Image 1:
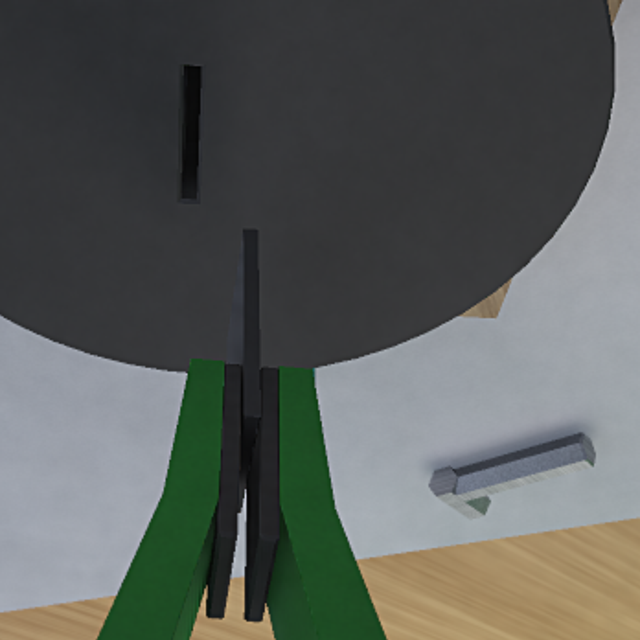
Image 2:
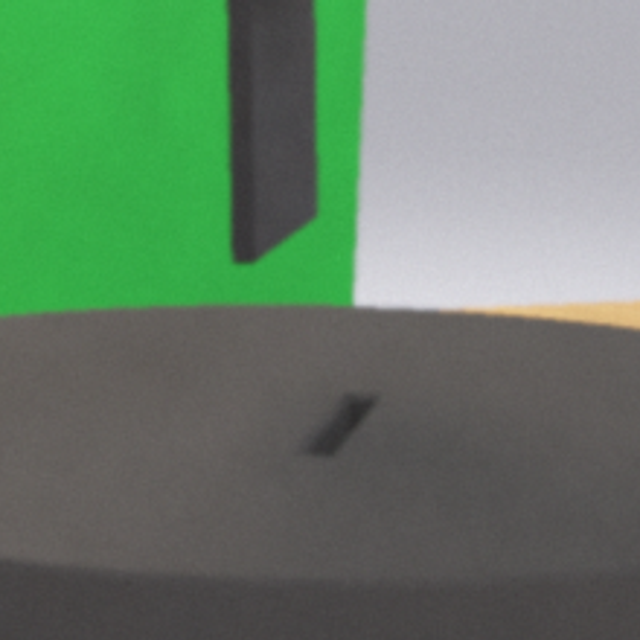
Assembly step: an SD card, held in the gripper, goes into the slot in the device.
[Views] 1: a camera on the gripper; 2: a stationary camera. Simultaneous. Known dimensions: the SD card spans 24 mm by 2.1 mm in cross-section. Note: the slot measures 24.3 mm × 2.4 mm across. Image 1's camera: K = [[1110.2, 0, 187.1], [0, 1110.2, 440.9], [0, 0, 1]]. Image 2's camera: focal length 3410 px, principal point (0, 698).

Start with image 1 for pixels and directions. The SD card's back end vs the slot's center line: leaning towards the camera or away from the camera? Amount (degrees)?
Towards, 0.9°
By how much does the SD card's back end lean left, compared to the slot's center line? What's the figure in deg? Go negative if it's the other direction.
-1.9
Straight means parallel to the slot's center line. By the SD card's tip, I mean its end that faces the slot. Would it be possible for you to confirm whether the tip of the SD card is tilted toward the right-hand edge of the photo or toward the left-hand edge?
It is tilted toward the left-hand edge.
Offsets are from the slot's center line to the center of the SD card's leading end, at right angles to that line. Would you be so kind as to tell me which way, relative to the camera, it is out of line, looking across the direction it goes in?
Away from the camera
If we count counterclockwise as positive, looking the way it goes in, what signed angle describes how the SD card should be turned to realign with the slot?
2.4°
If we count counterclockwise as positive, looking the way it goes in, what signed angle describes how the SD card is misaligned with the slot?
-2.4°
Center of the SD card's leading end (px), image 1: (241, 285)
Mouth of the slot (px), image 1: (190, 139)
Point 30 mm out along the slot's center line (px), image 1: (177, 302)
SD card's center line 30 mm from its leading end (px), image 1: (242, 455)
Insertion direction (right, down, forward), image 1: [0.06, -0.84, 0.54]
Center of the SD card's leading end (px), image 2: (276, 240)
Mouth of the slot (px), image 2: (339, 423)
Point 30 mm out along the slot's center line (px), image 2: (349, 51)
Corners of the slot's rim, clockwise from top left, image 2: (349, 394), (377, 395), (328, 455), (298, 453)
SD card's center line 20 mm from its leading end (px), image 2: (272, 3)
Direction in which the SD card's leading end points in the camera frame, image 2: [0.04, 0.96, 0.29]
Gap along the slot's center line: 12.1 mm
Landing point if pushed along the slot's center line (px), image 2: (273, 379)
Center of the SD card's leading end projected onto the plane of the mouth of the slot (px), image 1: (244, 226)
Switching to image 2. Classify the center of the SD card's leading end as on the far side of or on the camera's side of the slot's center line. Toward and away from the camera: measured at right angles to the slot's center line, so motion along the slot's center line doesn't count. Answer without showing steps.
Far side
